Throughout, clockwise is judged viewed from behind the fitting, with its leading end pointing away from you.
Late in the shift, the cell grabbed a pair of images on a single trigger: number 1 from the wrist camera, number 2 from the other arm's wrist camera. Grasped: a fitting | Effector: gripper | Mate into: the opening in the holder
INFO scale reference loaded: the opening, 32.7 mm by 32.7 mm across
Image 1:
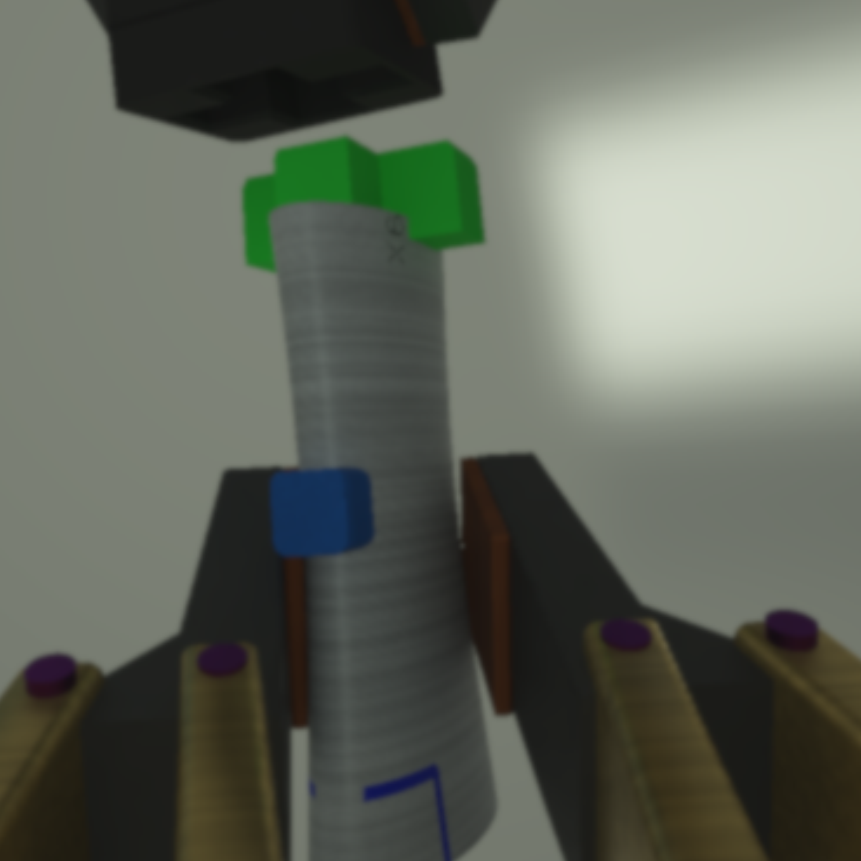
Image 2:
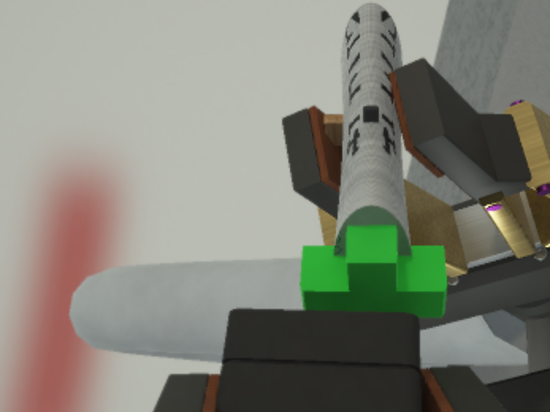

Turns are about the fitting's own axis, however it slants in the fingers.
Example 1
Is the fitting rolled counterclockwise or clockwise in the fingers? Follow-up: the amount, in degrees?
26 deg counterclockwise
